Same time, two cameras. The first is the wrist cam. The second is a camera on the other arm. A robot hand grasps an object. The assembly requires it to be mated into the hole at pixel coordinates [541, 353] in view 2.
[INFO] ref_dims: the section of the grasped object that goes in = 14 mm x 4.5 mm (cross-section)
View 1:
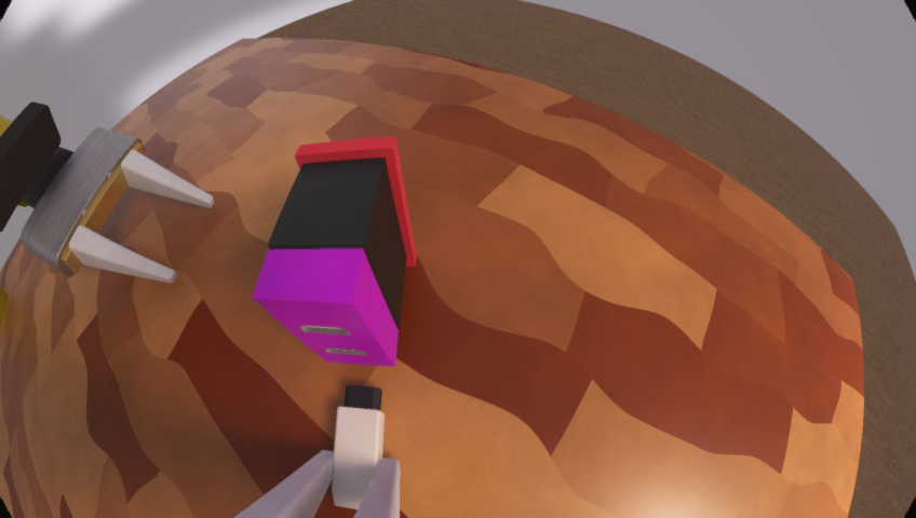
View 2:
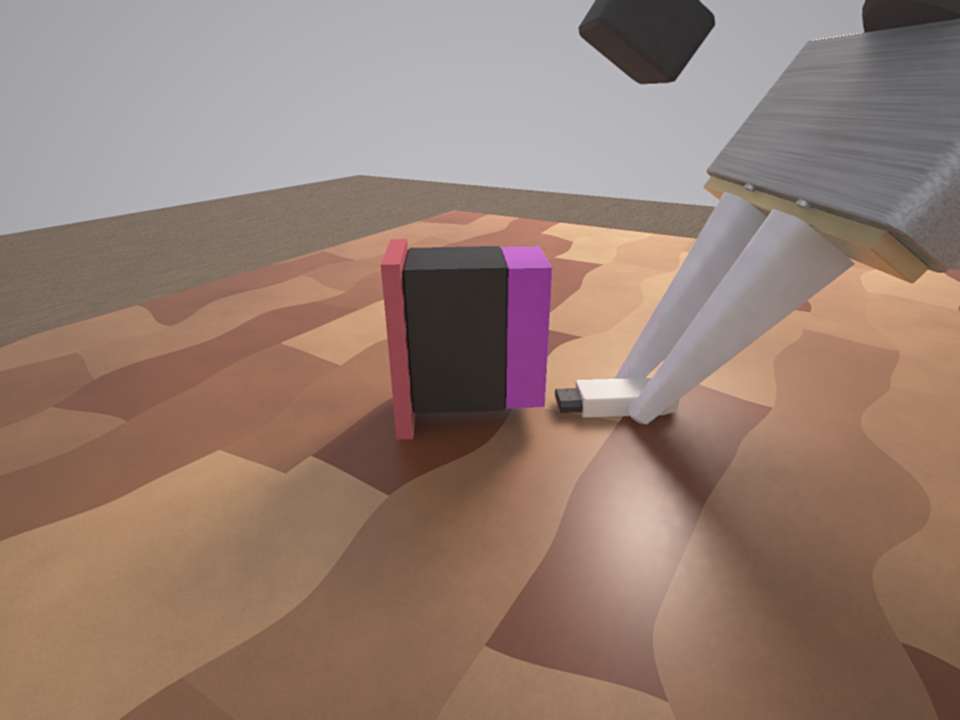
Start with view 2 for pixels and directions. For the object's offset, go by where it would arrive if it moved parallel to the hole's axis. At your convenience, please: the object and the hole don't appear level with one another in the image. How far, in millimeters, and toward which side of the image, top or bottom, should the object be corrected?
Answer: Toward the top, 19 mm
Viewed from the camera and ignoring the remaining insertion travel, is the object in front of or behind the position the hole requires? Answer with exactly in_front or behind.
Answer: behind
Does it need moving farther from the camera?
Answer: No.
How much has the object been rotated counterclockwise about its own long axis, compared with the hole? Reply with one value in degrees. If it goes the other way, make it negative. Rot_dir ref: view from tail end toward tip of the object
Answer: 0
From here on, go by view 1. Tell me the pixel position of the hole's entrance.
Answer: (345, 351)
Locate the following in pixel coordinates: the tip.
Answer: (363, 387)
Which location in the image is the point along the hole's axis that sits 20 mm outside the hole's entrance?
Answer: (338, 410)
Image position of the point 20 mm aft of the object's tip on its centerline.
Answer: (359, 437)
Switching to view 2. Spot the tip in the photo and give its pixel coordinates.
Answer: (557, 399)
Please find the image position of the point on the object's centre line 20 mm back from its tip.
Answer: (605, 397)
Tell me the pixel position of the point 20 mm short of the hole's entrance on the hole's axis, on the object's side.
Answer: (592, 351)
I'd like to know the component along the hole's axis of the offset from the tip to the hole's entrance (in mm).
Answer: 8
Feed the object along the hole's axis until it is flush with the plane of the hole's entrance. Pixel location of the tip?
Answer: (538, 399)
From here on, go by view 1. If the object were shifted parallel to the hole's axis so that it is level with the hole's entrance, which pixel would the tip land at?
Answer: (365, 368)
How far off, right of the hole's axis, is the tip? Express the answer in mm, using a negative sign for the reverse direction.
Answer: +8
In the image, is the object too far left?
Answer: No
